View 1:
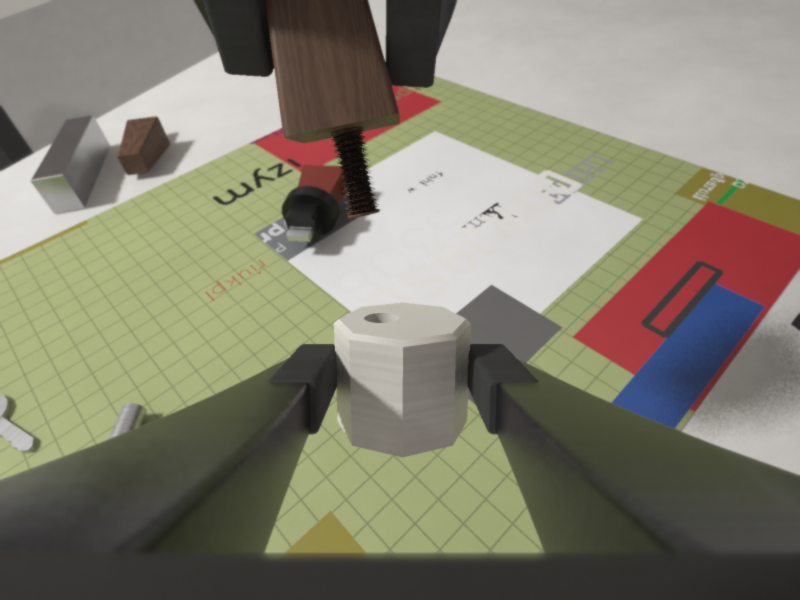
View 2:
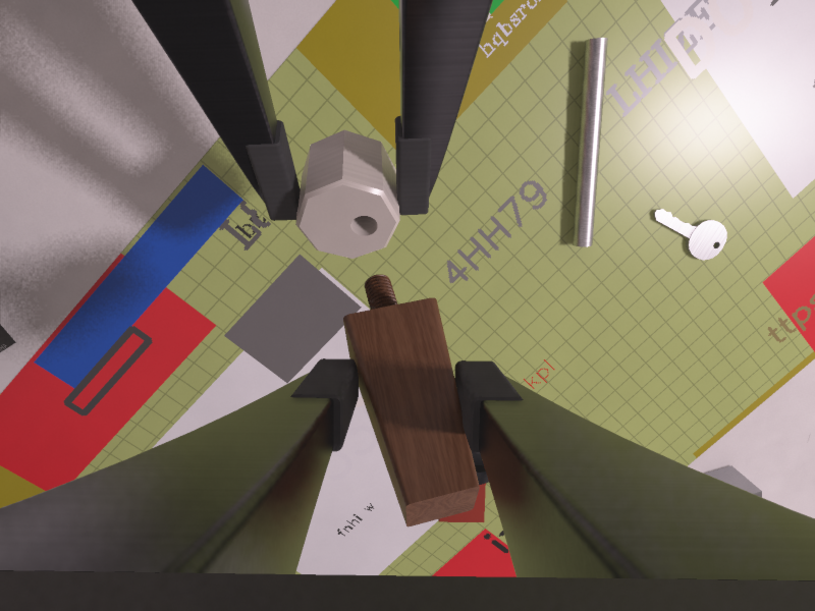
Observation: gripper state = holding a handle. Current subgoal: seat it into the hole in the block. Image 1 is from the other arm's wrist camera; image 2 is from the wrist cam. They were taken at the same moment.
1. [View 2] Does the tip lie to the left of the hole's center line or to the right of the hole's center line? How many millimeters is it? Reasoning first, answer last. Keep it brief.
Tip at [377, 282], hole at [364, 226]
Gap along the axis ≈ 25.3 mm
Pushed straight in, it lands at [375, 224]
Its miss has a component of 11.4 px to the right
Scale that way ≈ 3.09 px/mm
Offset = 11.4 / 3.09 = 3.7 mm
Answer: Right, 3.7 mm

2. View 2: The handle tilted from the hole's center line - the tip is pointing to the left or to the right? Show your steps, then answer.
Tip at [377, 282]
50 mm back along its center line: [422, 439]
If it were straight, that would be at [381, 445]
The difference has a component of 41.0 px to the right
At about 4.34 px/mm, that's 41.0 / 4.34 = 9.4 mm
Its back end leans asin(9.4 / 50) = 11° that way, so its tip points to the left
Answer: Left

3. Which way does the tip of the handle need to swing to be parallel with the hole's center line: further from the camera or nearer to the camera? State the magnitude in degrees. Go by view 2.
Nearer, 1°
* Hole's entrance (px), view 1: [381, 317]
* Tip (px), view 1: [364, 214]
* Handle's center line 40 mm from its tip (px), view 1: [325, 28]
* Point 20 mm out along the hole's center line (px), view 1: [380, 237]
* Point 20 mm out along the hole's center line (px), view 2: [364, 271]
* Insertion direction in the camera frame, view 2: [-0.06, -0.77, 0.63]
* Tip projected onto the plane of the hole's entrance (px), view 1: [366, 318]
